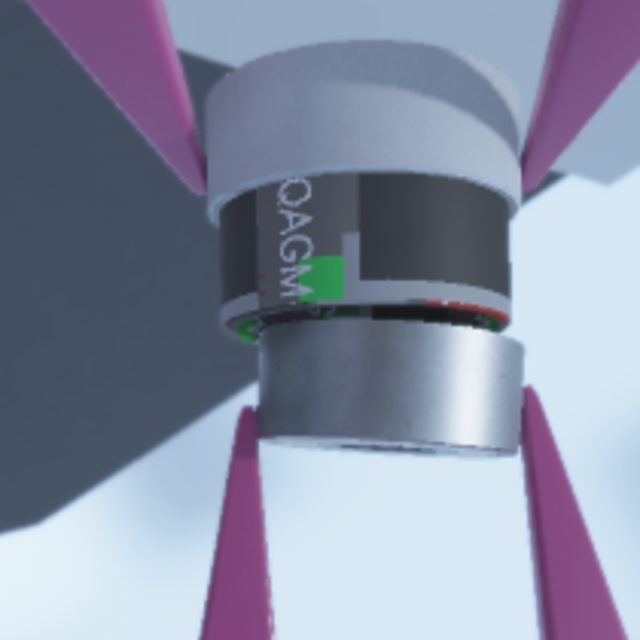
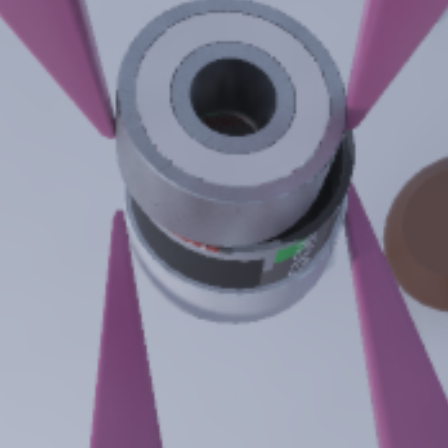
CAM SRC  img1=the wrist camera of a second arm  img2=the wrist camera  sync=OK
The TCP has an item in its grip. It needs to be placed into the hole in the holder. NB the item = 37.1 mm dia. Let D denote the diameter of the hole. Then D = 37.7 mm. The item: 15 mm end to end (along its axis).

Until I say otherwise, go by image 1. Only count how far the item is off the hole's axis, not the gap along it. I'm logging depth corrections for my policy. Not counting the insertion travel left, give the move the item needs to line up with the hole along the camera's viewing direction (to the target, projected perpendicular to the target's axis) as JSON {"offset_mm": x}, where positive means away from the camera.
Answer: {"offset_mm": 1.0}
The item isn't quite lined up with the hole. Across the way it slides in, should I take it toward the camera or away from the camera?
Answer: away
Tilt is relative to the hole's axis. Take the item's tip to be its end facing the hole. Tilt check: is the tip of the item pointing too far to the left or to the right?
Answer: right
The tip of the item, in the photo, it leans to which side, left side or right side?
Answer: right
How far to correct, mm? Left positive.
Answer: 3.7 mm
